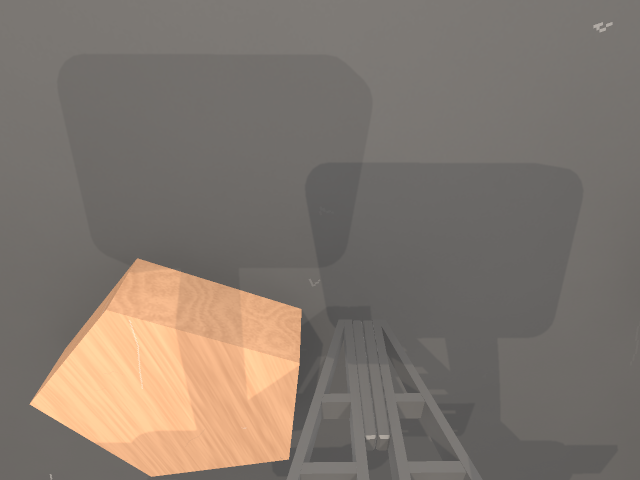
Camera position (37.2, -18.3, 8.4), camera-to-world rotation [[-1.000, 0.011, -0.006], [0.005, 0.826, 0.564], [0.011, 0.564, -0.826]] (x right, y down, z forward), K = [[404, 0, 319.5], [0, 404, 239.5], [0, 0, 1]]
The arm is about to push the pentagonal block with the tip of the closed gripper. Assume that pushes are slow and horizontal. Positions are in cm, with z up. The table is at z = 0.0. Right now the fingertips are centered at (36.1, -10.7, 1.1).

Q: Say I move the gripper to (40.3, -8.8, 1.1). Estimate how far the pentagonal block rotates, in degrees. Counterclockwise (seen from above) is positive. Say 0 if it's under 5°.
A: 8

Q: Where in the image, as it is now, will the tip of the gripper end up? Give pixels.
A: (209, 374)
